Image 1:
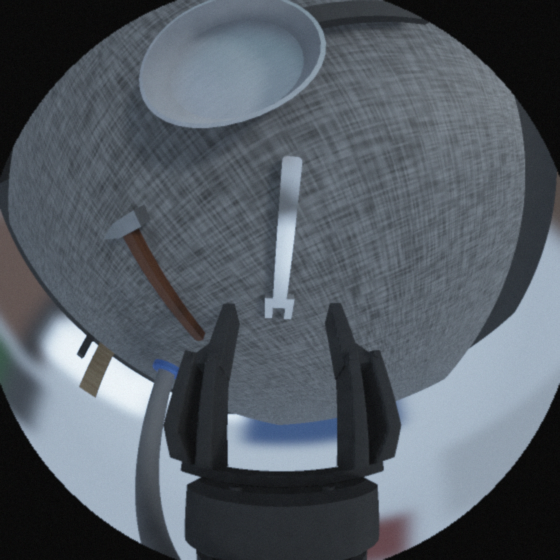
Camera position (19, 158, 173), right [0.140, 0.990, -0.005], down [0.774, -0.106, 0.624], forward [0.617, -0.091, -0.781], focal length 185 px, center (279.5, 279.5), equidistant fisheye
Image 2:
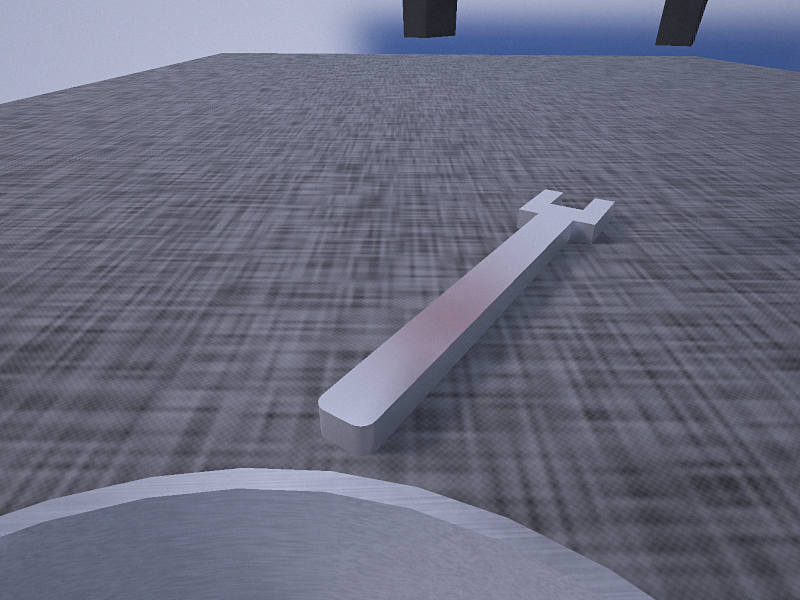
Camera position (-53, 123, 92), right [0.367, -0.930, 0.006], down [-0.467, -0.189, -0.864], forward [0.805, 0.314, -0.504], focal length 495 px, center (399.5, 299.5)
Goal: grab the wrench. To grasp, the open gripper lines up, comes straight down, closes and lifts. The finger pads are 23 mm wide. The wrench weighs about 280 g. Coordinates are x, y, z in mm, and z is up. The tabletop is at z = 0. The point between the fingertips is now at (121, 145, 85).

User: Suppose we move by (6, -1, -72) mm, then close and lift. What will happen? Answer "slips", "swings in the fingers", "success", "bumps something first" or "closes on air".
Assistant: closes on air

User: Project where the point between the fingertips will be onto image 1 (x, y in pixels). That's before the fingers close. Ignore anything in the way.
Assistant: (282, 265)
